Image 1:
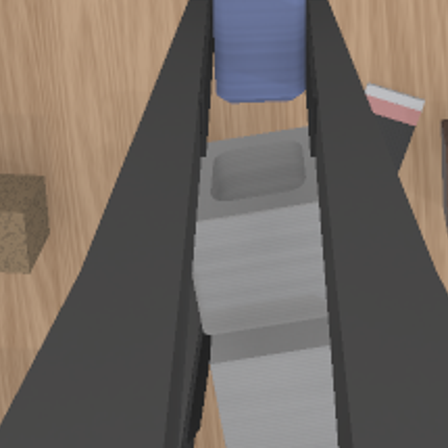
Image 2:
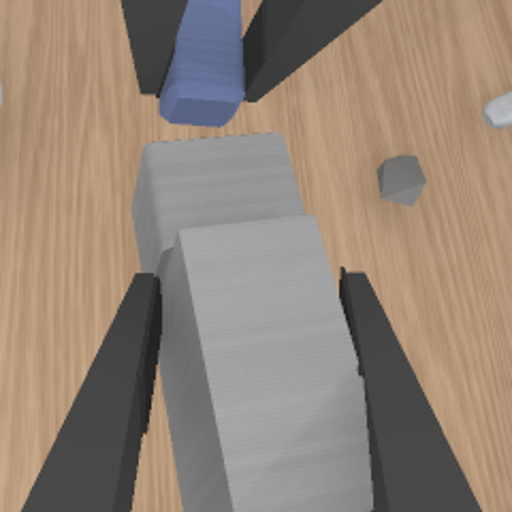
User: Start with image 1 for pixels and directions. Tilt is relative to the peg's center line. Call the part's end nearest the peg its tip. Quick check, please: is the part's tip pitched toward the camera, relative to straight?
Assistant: No
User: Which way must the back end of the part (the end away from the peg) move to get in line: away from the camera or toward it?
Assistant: Away from the camera
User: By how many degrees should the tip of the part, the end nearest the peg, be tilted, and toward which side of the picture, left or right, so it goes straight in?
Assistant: 9.1° to the right
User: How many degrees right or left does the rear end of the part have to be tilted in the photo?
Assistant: 9.1° left.
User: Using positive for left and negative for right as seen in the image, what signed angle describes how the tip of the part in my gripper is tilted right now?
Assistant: 9.1°
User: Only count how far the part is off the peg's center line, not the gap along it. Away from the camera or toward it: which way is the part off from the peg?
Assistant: toward
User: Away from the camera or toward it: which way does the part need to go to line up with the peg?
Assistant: away
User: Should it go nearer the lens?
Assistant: No
